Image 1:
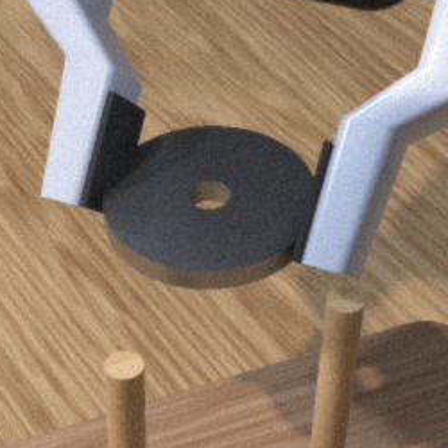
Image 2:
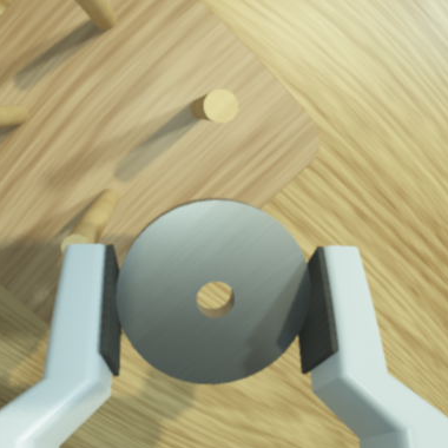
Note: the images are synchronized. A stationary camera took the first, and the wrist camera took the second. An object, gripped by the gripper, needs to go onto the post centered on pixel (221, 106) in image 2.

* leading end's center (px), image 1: (209, 214)
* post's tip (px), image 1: (124, 364)
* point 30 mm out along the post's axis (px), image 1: (117, 229)
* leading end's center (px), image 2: (213, 291)
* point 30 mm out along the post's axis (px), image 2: (249, 103)
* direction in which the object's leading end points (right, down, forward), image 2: [-0.01, -0.34, 0.94]
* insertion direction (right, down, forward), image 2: [0.00, -0.41, 0.91]
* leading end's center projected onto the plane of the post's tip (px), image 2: (210, 282)
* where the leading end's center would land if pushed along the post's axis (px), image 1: (209, 234)
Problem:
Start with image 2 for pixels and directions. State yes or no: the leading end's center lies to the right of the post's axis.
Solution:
no
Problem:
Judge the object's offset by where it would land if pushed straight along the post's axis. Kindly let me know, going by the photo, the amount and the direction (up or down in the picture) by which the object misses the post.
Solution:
Down, 38.0 mm
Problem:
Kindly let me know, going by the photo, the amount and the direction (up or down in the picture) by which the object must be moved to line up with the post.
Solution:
Up, 38.0 mm
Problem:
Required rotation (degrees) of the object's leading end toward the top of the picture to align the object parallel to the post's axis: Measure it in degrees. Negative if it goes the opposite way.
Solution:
4
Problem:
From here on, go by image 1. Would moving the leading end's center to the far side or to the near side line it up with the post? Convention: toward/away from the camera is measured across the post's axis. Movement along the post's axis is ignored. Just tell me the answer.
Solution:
near side
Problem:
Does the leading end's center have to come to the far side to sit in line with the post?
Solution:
no
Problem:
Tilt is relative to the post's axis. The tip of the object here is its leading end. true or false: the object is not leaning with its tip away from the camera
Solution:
false
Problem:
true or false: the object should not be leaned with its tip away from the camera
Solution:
true
